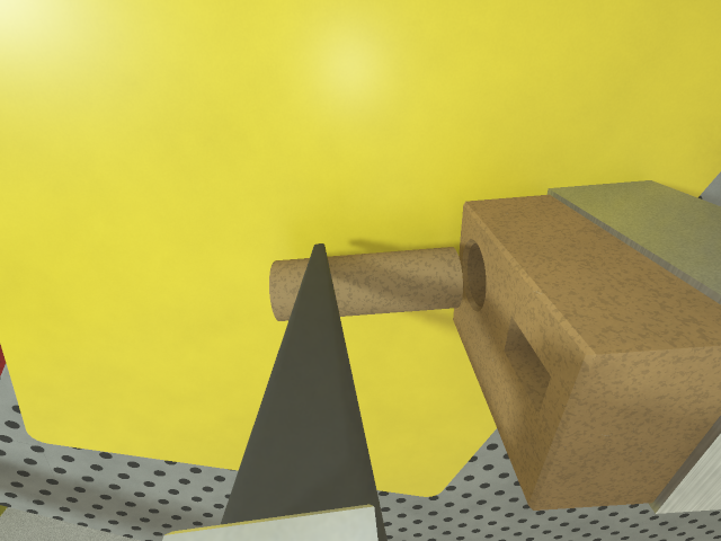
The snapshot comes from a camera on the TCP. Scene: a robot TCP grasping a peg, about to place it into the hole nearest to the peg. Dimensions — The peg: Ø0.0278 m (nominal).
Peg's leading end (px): (453, 277)
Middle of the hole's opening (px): (473, 275)
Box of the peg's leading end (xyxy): [446, 246, 462, 307]
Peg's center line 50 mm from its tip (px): (344, 285)
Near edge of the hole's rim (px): (484, 274)
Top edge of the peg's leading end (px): (451, 247)
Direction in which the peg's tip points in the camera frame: [1.00, -0.08, -0.01]
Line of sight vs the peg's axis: 75 deg
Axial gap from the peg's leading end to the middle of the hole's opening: 9 mm
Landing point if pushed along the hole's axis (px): (472, 275)
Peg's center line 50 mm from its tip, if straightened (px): (344, 285)
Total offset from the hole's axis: 0 mm
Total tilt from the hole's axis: 0 deg
